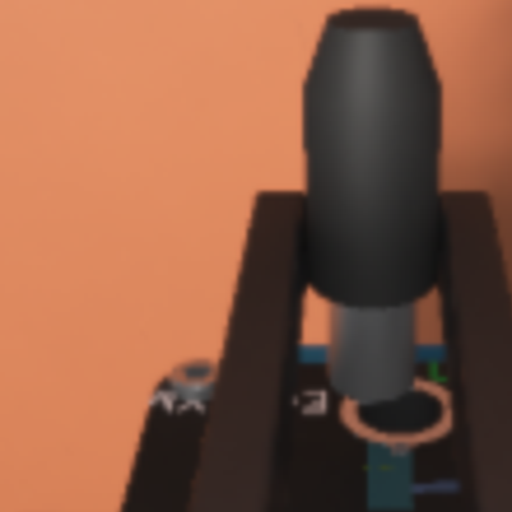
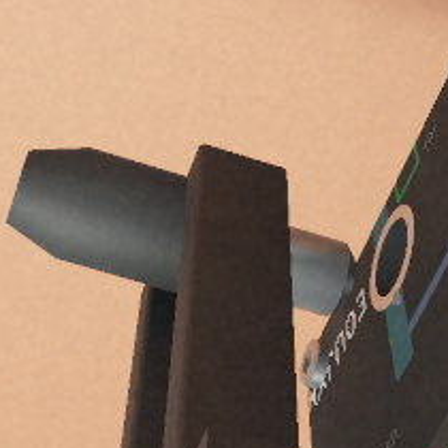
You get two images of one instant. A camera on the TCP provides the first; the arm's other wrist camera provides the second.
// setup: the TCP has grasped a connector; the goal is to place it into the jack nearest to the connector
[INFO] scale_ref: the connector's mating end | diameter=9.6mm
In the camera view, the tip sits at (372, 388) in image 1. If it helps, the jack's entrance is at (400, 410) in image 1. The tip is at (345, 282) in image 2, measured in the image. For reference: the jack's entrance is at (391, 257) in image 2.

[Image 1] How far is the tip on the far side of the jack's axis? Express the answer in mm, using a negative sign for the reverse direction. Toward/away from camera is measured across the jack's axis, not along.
-3.4
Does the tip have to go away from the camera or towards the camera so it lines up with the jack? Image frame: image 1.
away
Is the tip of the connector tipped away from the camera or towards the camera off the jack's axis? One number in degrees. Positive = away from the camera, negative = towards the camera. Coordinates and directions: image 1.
-1
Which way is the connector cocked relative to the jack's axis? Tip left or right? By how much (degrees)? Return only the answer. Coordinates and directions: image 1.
1° left
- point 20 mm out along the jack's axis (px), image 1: (400, 257)
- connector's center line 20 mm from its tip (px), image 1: (372, 226)
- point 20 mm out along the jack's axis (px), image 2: (242, 215)
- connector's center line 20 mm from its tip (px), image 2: (194, 238)
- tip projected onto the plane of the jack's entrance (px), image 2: (384, 293)
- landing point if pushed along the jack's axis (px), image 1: (372, 427)
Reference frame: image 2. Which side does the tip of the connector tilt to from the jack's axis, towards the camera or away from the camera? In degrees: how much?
0°
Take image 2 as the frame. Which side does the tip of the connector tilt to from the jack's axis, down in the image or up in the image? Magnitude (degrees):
1° down
